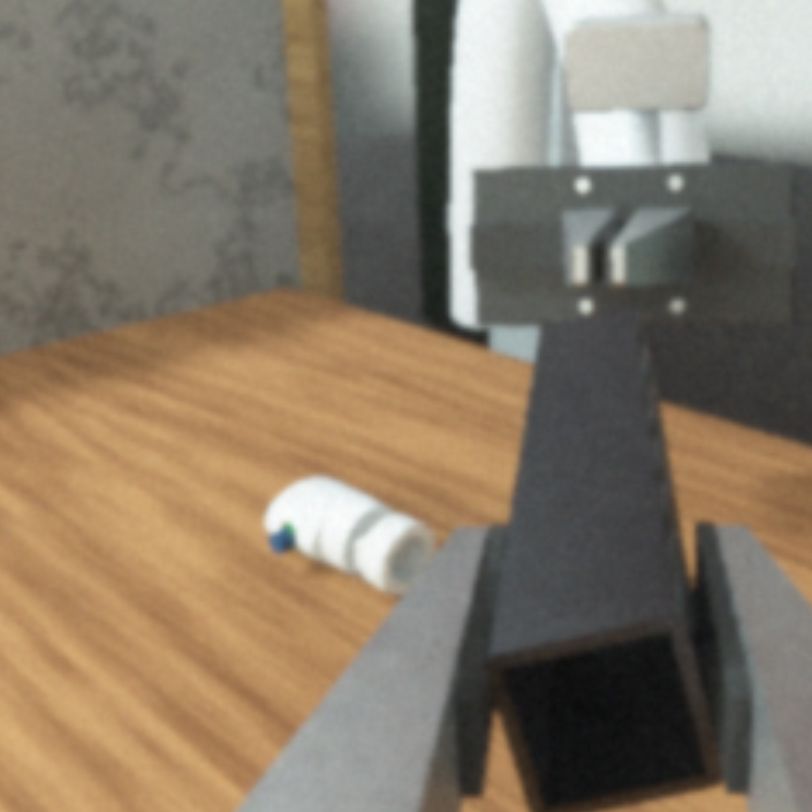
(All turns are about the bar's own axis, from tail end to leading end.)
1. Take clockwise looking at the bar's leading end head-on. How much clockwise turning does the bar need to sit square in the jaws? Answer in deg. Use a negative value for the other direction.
-14
